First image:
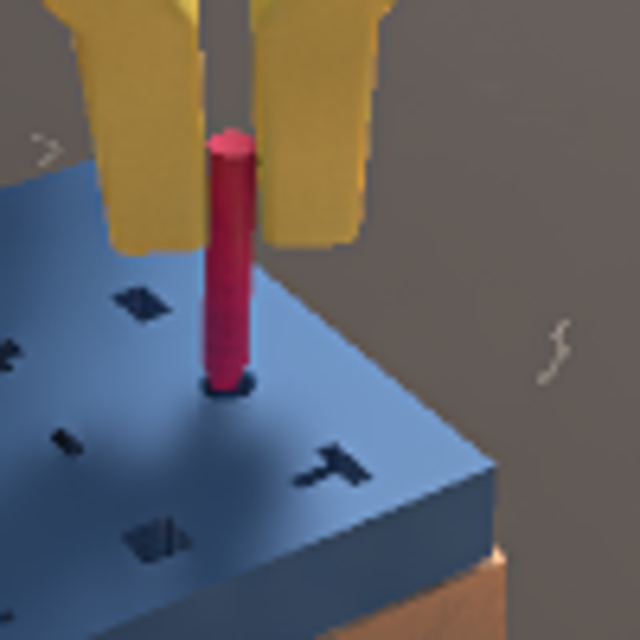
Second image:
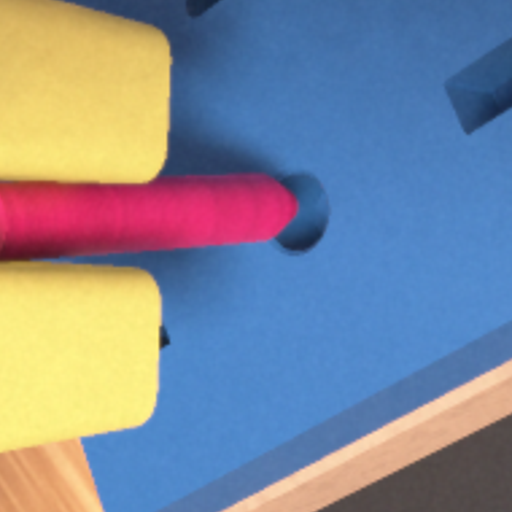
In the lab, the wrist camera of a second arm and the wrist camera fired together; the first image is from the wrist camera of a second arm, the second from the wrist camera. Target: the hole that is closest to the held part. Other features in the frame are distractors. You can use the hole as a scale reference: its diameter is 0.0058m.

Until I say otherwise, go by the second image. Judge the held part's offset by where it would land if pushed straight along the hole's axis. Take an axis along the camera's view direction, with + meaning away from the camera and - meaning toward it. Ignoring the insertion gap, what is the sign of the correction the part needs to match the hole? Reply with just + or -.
-

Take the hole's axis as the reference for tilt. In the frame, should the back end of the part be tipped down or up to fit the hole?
up

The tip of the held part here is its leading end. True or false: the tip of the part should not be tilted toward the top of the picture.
True

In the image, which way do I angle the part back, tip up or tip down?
Tip down
